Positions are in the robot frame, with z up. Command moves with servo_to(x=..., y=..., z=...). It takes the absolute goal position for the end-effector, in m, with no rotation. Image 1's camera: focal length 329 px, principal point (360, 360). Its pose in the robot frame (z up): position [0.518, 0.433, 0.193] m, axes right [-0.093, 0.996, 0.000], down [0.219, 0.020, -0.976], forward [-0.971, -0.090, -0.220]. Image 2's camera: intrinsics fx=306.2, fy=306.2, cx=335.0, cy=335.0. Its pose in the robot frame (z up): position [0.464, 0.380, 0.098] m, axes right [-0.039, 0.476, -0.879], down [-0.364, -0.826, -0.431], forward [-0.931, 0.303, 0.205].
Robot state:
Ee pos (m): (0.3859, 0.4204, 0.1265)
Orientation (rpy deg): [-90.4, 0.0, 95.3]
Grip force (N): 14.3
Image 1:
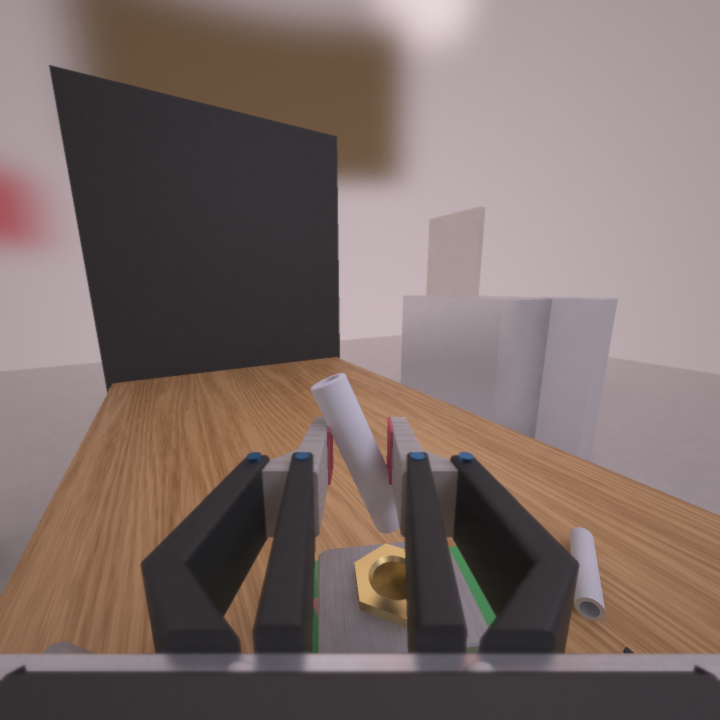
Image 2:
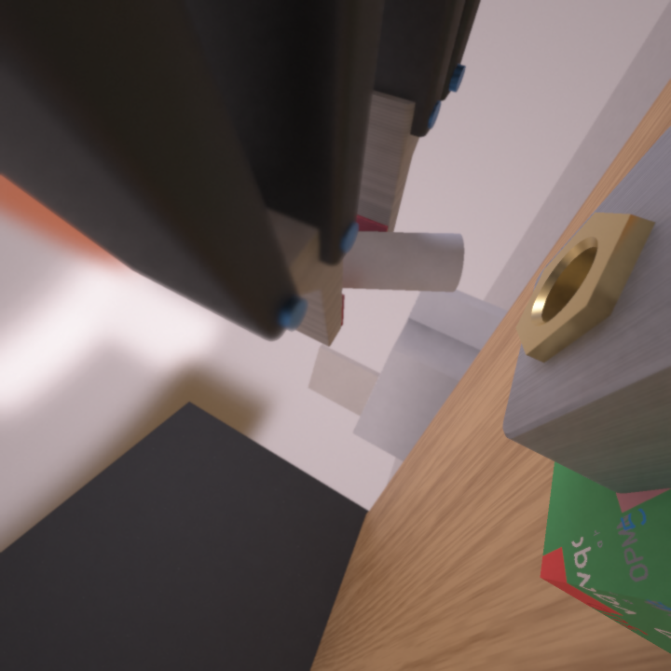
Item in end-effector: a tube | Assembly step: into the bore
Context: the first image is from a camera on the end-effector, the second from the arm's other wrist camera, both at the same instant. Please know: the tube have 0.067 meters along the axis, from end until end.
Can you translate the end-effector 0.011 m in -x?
servo_to(x=0.3749, y=0.4204, z=0.1265)
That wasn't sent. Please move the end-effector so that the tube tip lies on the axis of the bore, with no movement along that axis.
servo_to(x=0.3913, y=0.4219, z=0.1265)
